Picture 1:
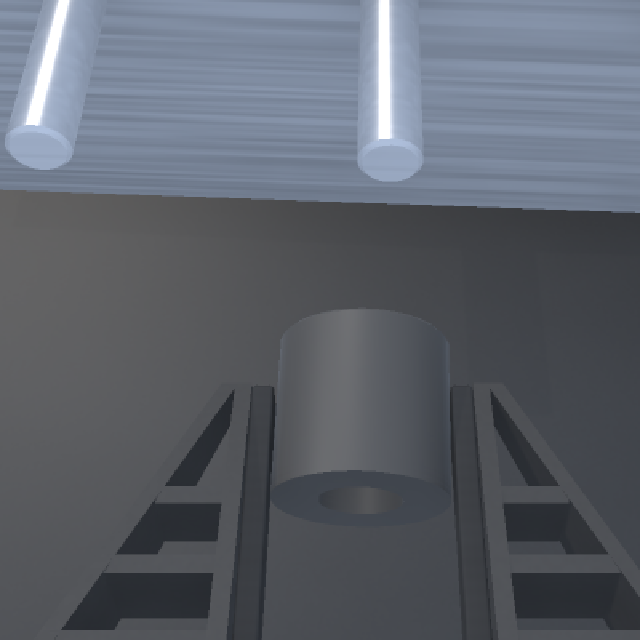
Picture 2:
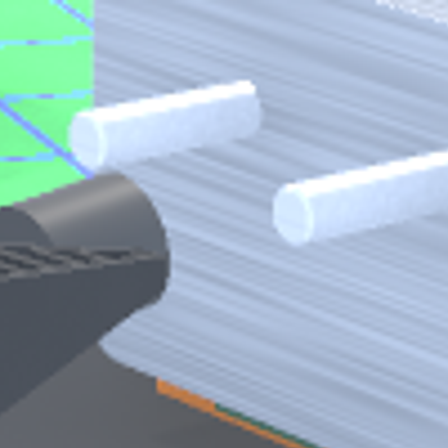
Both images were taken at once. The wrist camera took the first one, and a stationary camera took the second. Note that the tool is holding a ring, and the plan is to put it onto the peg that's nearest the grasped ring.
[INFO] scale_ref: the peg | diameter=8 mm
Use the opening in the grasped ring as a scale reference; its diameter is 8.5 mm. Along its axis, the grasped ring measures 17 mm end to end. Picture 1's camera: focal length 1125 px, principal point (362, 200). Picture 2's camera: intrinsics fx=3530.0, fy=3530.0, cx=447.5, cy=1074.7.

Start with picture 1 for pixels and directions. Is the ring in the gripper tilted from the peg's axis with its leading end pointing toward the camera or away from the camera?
toward
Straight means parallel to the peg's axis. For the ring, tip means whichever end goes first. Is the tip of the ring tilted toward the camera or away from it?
toward
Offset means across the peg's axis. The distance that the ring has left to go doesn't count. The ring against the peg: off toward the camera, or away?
toward the camera
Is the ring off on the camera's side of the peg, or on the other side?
the camera's side
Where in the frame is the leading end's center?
(364, 345)
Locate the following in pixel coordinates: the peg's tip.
(390, 163)
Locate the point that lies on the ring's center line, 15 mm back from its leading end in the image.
(360, 483)
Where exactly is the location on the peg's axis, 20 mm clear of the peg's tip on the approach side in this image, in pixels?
(391, 302)
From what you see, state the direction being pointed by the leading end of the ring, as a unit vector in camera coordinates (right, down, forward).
[0.03, -0.84, 0.53]
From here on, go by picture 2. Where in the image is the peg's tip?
(289, 215)
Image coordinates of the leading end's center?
(126, 239)
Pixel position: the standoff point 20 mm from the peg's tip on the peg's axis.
(176, 241)
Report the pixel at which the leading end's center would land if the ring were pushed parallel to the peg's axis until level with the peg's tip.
(275, 206)
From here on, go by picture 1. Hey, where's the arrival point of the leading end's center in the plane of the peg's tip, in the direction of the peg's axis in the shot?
(366, 160)
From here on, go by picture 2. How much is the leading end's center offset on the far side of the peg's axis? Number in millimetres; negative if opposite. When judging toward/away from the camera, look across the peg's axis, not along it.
+2
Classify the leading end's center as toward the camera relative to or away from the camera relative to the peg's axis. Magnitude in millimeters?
away, 2 mm
